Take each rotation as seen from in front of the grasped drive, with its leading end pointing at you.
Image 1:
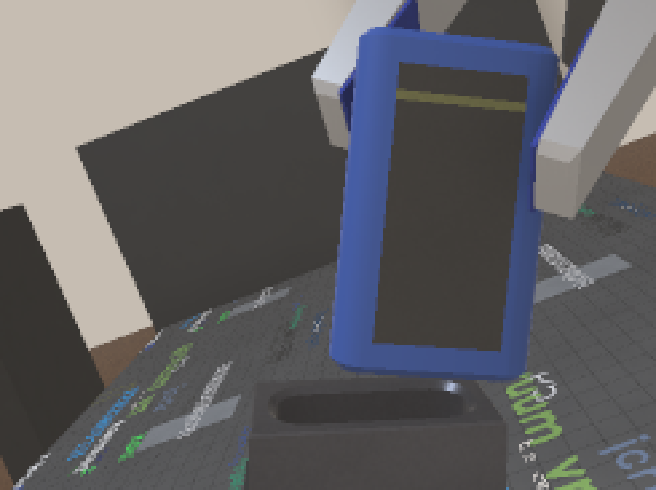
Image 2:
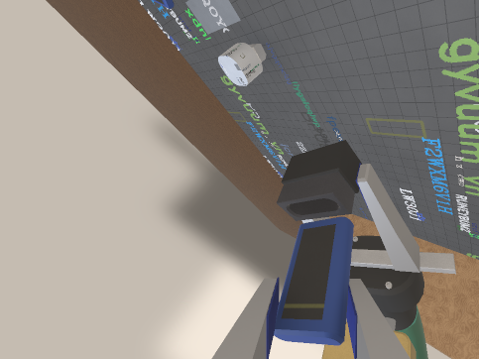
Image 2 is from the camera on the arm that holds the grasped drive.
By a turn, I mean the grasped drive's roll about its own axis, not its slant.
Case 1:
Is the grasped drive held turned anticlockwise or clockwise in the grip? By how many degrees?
Clockwise, 31.2 deg
